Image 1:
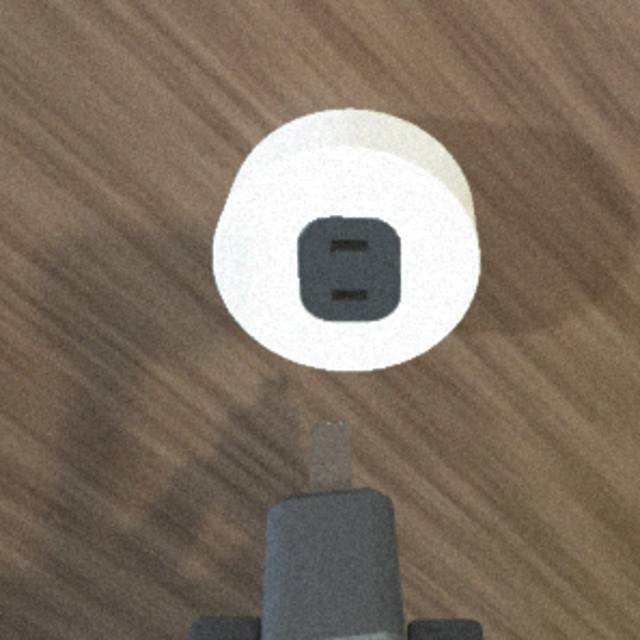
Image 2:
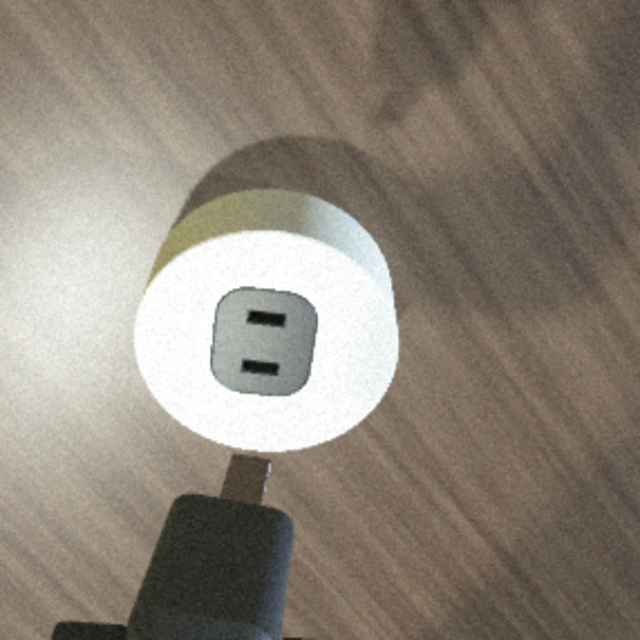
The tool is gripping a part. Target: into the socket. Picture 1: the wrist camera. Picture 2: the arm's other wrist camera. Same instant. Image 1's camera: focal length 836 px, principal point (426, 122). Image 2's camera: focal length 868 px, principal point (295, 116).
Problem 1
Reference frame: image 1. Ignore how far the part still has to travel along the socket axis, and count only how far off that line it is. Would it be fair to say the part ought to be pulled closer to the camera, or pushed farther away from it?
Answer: pulled

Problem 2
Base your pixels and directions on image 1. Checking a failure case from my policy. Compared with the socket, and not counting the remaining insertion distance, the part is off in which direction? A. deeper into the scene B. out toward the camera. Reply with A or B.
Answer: A

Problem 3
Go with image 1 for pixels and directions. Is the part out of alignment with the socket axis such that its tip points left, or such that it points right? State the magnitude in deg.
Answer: Left, 6°
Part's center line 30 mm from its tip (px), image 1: (336, 636)
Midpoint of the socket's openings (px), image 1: (349, 271)
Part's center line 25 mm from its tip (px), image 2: (215, 616)
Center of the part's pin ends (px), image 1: (331, 451)
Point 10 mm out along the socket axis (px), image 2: (259, 373)
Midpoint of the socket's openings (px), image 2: (263, 343)
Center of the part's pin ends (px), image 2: (248, 491)
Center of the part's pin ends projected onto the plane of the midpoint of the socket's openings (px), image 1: (349, 289)
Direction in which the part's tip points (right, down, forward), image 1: [-0.12, -0.49, 0.86]

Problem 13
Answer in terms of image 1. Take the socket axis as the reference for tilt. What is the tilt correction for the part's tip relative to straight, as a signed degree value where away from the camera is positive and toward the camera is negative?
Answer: +5°

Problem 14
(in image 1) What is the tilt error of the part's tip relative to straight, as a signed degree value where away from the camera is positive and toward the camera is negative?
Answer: -5°
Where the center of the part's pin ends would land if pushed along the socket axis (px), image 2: (266, 326)
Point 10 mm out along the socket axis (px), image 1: (346, 300)

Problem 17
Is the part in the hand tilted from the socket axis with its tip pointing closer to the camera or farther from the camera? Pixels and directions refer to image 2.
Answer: Farther

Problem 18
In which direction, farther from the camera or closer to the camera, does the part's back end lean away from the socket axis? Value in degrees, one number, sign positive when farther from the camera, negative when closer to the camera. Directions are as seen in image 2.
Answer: -5
